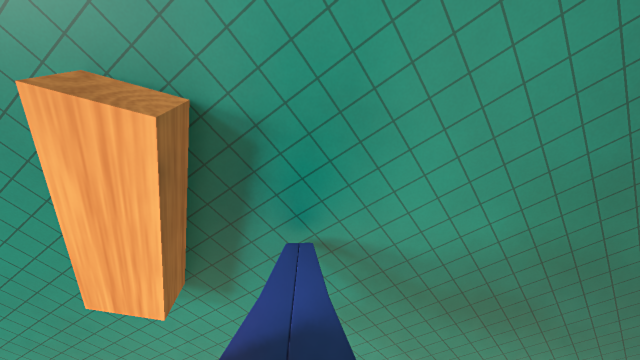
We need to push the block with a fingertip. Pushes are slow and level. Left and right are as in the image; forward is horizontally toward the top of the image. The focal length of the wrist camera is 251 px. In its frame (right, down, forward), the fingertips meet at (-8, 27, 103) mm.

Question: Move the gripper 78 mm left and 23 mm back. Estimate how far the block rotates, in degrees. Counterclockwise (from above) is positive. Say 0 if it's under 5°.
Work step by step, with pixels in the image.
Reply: The push goes from (299, 245) to (131, 281).
In the image, it goes mostly left.
The center of mass is at (130, 218). Projected to the push's height, it's at (137, 211).
The push's line passes below the center of mass.
Pushing left, below the center of mass, turns it clockwise.
Answer: -26

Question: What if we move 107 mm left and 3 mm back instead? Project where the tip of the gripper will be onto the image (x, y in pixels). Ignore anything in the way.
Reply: (41, 250)

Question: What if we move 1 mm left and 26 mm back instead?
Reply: (299, 286)
